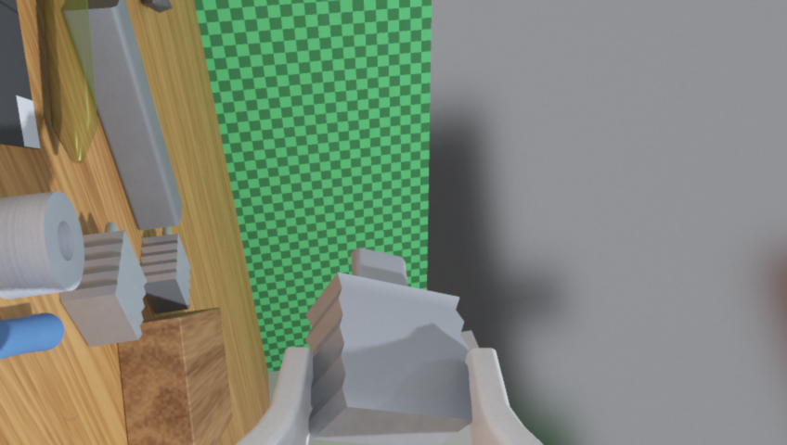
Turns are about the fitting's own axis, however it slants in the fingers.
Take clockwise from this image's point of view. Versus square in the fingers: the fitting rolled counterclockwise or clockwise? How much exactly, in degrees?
Clockwise, 27°
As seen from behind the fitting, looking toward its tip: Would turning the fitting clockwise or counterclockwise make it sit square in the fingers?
Counterclockwise
